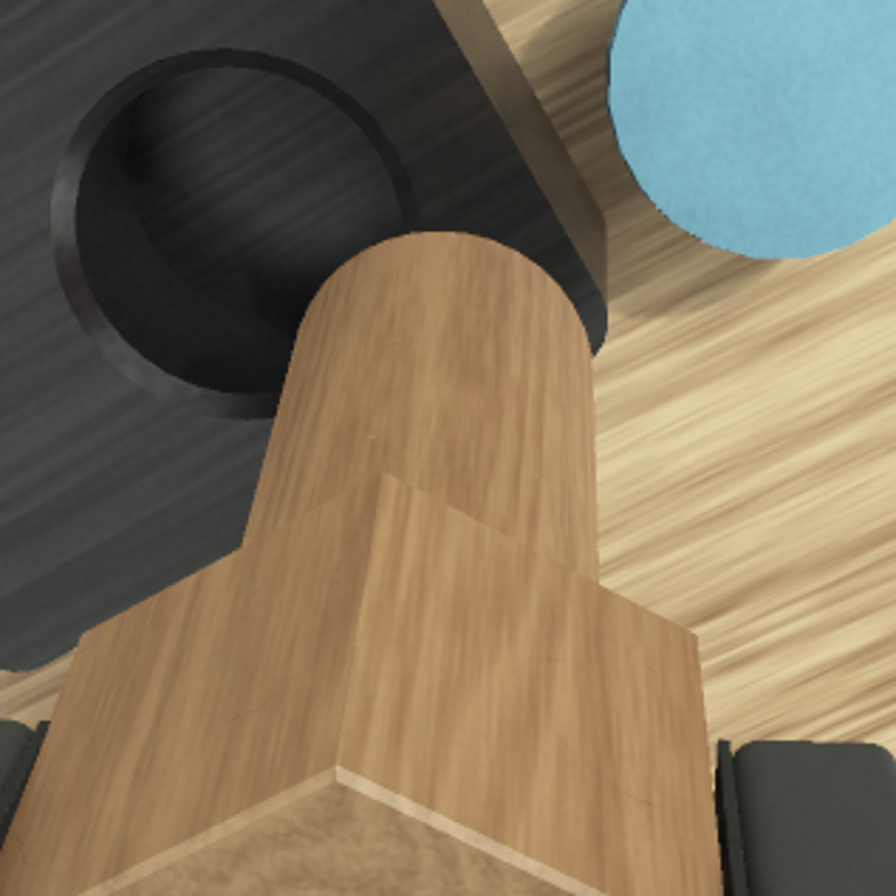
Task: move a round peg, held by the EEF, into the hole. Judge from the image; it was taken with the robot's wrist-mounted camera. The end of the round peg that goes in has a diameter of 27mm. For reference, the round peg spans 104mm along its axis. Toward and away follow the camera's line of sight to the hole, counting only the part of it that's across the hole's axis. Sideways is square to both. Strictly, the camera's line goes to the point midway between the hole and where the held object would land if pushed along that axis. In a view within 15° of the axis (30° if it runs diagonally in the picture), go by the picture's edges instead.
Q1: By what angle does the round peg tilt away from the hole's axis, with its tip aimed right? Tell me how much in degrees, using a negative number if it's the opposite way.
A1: -3
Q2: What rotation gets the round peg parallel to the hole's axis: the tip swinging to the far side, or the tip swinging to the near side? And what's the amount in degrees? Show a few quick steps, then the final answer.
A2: If it were straight, the round peg would be seen about 17° from end-on
It's seen about 22° from end-on
Its tail end leans 22 - 17 = 5° to the far side, so its tip points to the near side
Final answer: far side, 5 deg
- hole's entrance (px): [236, 241]
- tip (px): [443, 377]
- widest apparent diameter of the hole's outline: 341 px
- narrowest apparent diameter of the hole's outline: 317 px
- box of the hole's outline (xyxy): [71, 72, 400, 399]
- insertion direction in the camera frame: [0.01, -0.45, 0.89]
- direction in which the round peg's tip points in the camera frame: [-0.01, -0.53, 0.85]
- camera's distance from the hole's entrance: 23.3 cm
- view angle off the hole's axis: 16 deg
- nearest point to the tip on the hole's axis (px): [204, 297]
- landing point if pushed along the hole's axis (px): [456, 315]
